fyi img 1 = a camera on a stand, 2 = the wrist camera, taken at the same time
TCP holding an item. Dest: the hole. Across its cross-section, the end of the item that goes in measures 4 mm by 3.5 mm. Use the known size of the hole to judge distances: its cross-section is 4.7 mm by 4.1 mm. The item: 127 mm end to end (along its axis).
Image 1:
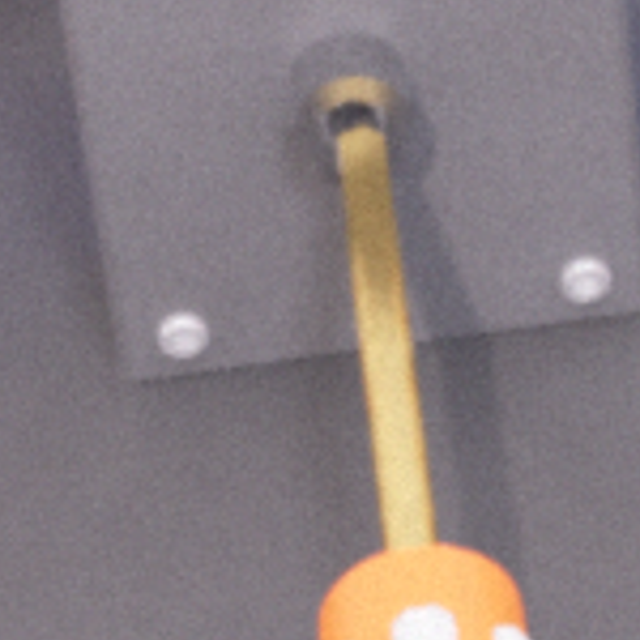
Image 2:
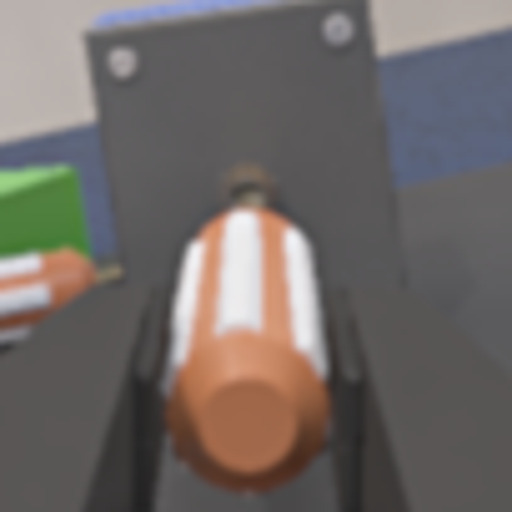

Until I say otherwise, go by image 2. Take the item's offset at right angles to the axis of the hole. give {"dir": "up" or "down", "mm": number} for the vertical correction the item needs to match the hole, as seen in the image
{"dir": "up", "mm": 0.8}
